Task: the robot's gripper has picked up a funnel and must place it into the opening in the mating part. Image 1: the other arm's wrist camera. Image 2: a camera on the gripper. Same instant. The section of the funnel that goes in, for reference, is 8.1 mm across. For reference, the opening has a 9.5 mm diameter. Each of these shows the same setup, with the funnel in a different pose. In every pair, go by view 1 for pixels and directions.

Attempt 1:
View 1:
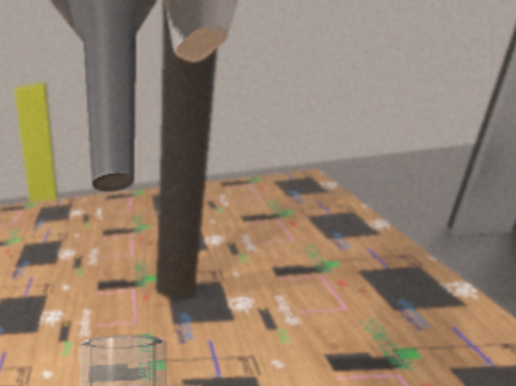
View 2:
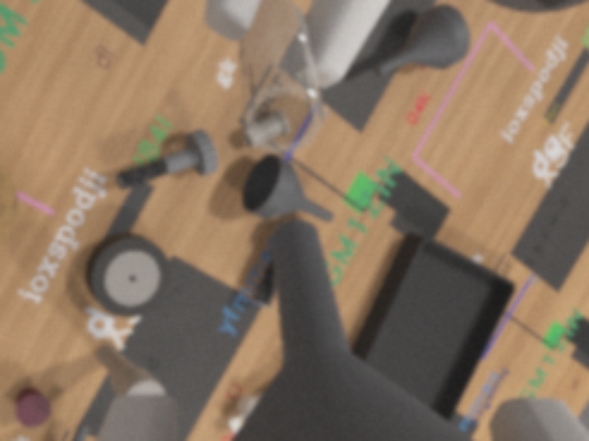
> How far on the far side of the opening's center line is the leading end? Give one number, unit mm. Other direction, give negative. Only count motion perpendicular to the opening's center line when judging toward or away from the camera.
1.7

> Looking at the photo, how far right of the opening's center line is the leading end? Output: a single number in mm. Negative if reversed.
-1.3

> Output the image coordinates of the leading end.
x=112, y=182

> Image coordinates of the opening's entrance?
x=122, y=342

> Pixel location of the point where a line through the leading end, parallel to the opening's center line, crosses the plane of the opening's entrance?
x=113, y=344

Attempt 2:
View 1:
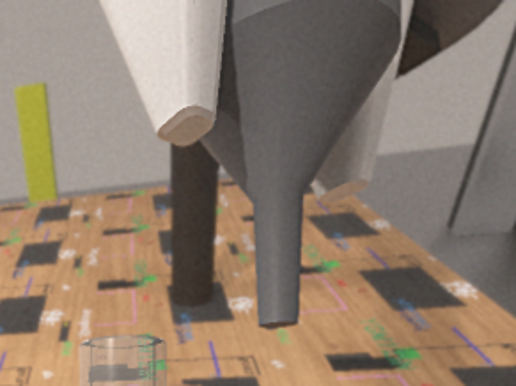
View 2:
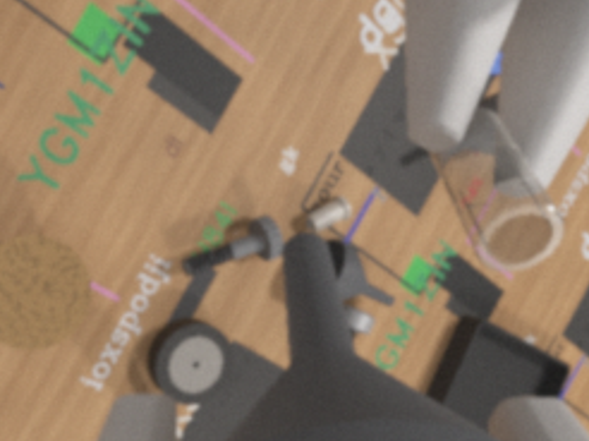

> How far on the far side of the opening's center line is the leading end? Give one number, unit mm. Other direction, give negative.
22.7

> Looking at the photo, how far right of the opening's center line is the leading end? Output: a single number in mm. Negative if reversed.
23.7

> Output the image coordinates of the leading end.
x=278, y=324

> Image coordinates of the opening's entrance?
x=122, y=342

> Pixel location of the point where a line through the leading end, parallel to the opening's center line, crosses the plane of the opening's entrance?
x=278, y=353

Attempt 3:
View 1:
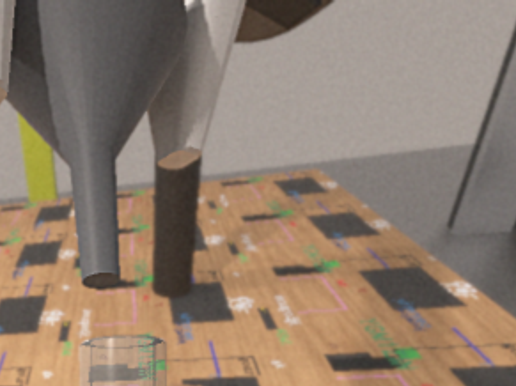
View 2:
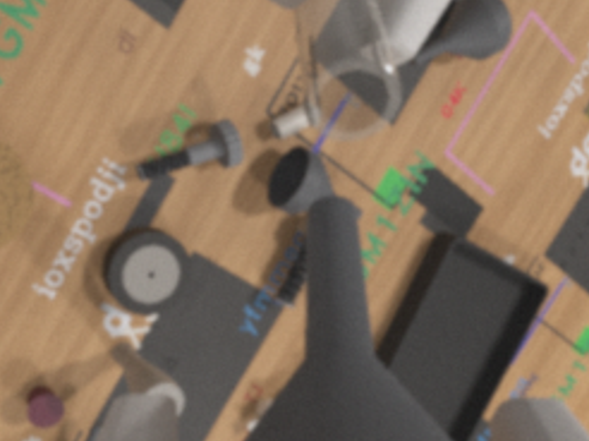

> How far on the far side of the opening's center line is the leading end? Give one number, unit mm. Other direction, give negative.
8.7

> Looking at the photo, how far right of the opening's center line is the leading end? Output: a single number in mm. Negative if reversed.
-3.3

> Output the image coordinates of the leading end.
x=101, y=281

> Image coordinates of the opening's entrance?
x=122, y=342

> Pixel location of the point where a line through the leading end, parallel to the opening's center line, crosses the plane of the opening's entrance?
x=101, y=350

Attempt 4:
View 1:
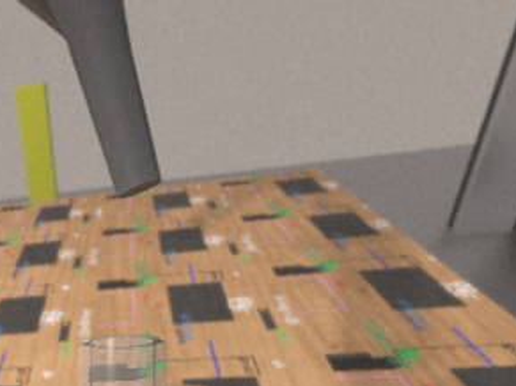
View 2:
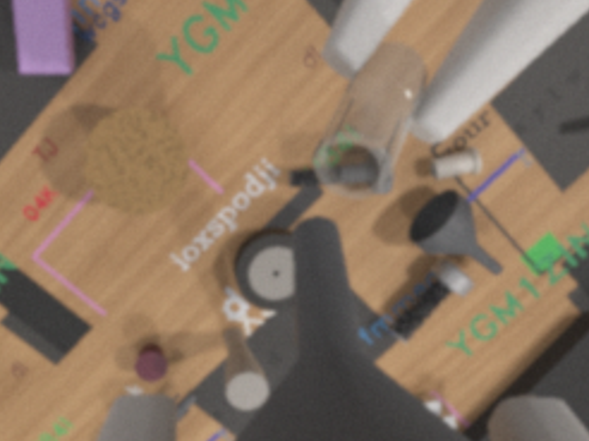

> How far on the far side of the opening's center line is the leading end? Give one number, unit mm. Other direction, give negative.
-3.2

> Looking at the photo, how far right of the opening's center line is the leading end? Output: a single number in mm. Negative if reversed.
2.5

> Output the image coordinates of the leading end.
x=139, y=189

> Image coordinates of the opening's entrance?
x=122, y=342

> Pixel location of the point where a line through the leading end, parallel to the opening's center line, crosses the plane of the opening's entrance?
x=140, y=338

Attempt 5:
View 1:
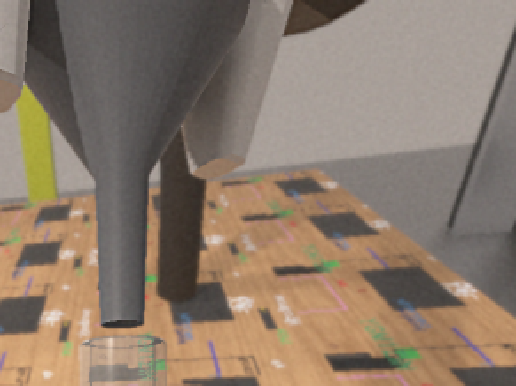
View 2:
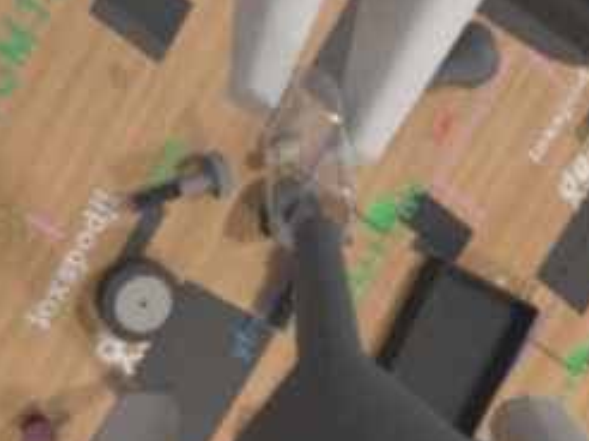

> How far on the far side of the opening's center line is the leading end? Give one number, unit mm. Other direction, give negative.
0.0

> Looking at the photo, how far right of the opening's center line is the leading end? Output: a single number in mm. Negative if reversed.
0.0

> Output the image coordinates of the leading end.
x=122, y=324

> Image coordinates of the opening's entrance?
x=122, y=342

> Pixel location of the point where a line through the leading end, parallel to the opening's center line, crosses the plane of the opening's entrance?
x=122, y=342

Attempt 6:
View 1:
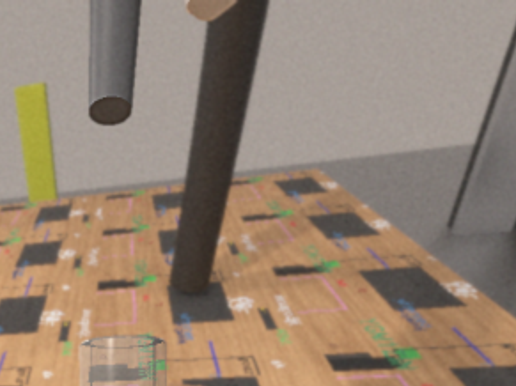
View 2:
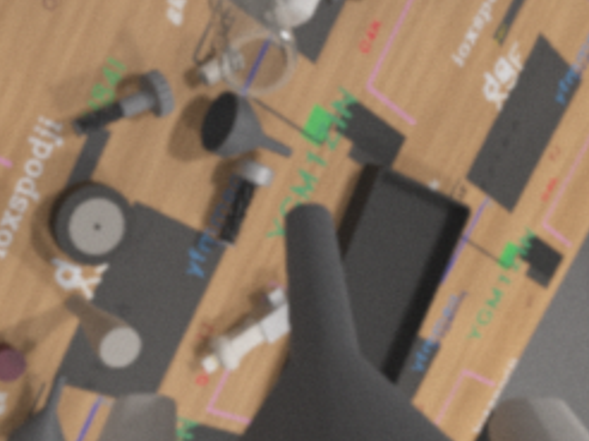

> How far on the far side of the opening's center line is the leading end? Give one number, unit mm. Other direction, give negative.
-0.8

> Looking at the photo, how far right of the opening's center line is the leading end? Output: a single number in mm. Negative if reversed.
-1.7

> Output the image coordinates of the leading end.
x=110, y=111

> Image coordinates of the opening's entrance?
x=122, y=342

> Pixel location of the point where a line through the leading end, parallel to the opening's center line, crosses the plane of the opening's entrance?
x=111, y=341
